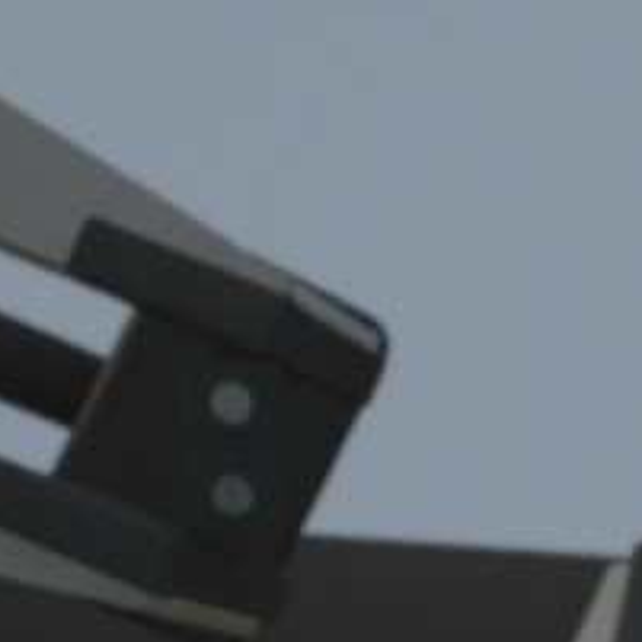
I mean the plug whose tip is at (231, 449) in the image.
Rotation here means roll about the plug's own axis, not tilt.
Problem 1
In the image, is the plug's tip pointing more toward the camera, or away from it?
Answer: Toward

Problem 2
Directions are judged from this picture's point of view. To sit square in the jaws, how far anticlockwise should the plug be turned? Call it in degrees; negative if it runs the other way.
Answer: -22
